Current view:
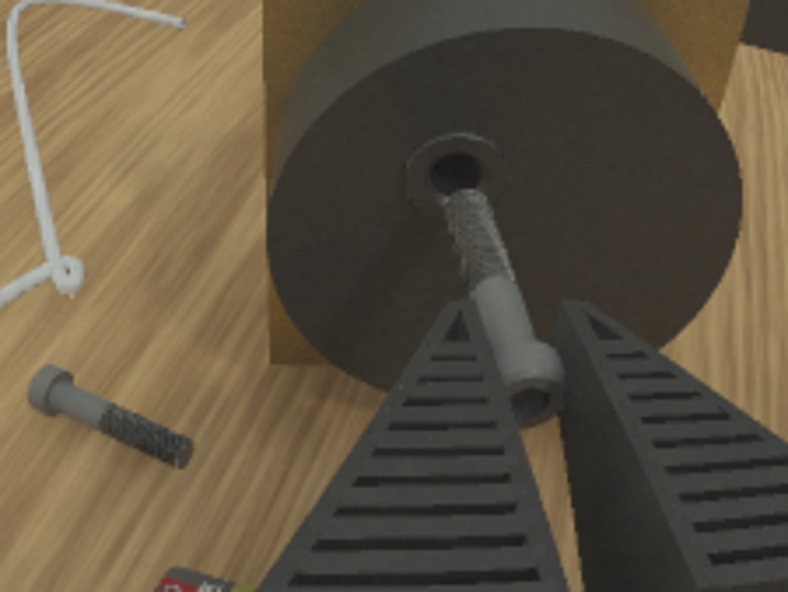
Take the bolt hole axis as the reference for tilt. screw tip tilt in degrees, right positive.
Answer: -5.2
